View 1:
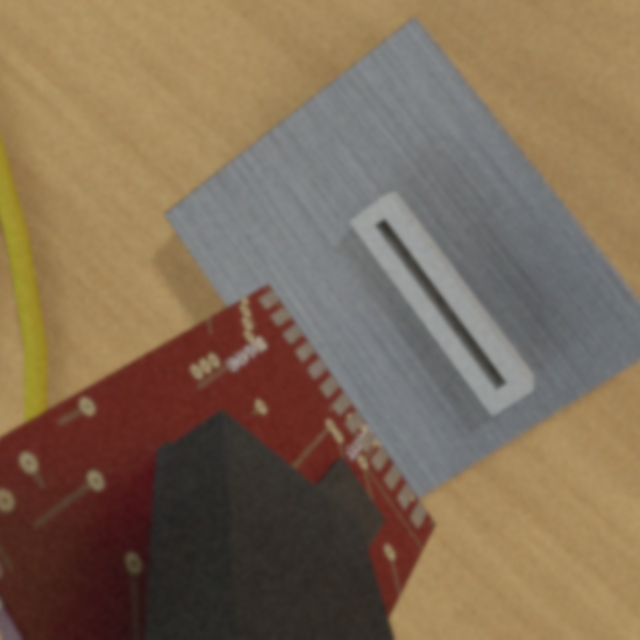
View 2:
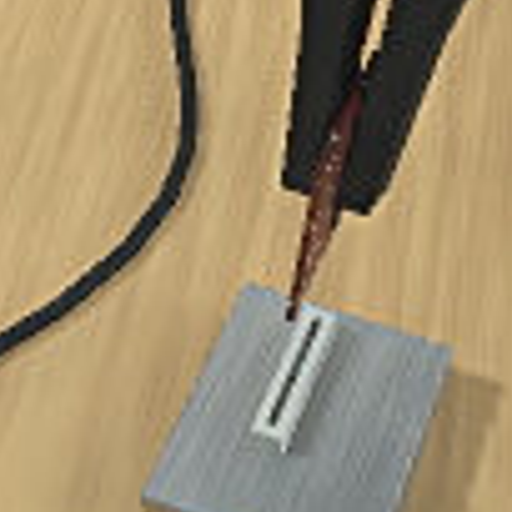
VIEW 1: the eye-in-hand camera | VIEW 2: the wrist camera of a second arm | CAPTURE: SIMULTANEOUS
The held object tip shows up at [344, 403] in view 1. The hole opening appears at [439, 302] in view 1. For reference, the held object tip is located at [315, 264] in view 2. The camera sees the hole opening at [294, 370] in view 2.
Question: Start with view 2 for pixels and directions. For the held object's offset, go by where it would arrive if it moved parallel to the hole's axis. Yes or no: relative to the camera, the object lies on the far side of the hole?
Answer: No

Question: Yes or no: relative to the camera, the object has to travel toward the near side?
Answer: No

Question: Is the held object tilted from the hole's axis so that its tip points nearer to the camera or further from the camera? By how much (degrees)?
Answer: further, 3.6°

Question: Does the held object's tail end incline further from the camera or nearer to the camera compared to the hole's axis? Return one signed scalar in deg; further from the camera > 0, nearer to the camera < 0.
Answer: -3.6

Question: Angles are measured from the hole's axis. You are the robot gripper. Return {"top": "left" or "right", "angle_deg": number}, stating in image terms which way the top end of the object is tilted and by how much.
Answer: {"top": "right", "angle_deg": 7.7}

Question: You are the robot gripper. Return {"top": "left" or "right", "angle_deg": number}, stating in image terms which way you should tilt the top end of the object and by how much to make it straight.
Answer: {"top": "left", "angle_deg": 7.7}
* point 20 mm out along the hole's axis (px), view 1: [423, 328]
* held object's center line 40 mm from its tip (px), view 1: [140, 621]
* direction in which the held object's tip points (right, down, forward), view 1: [0.43, -0.08, 0.90]
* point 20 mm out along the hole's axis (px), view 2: [291, 320]
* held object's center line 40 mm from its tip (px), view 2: [342, 140]
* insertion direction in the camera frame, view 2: [0.05, 0.66, 0.75]
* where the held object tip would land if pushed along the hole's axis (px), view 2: [319, 380]
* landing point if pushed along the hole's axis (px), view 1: [403, 323]
